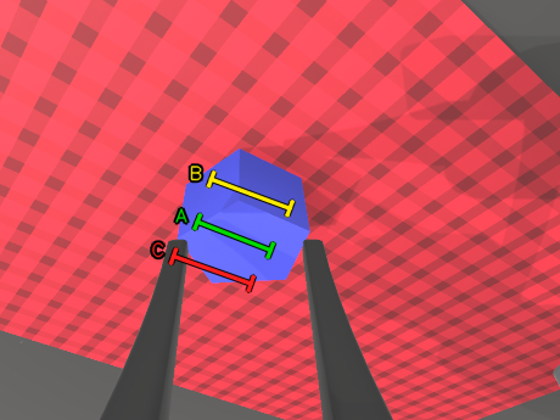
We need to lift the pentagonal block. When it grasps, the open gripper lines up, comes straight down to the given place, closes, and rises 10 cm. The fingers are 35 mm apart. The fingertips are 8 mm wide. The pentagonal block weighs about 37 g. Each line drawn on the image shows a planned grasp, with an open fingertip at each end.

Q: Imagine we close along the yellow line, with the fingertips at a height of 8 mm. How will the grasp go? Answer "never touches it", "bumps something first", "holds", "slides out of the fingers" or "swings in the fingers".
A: bumps something first
